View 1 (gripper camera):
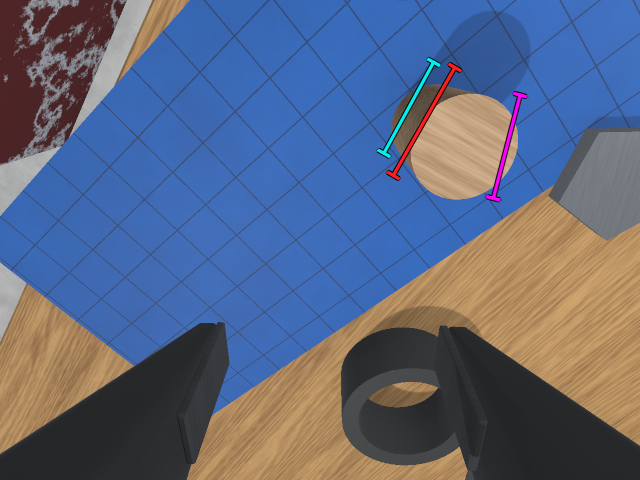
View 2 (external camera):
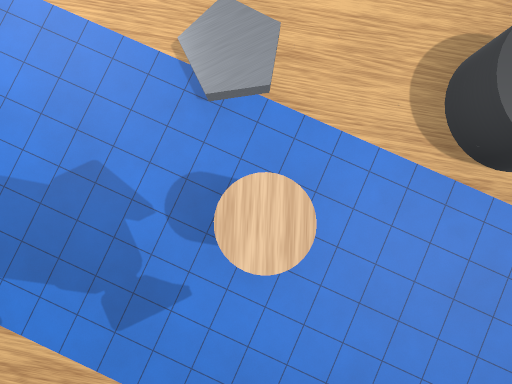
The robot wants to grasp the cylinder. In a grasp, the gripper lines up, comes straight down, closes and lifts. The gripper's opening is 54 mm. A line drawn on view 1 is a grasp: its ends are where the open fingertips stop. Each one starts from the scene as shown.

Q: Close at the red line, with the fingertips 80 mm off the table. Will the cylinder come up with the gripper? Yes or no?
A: No

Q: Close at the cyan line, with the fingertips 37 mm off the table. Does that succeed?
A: No.
